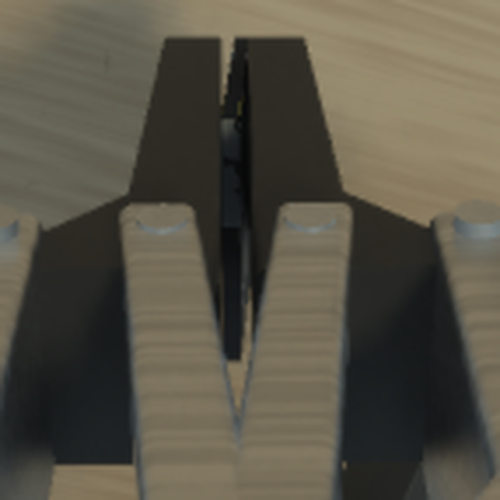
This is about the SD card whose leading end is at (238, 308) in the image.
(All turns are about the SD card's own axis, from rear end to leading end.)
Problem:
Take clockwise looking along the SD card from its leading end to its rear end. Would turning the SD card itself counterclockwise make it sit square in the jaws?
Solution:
No
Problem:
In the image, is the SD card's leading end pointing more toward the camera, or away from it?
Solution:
Away
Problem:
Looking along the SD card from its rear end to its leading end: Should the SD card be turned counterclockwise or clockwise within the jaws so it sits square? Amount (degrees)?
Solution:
Counterclockwise, 4 deg
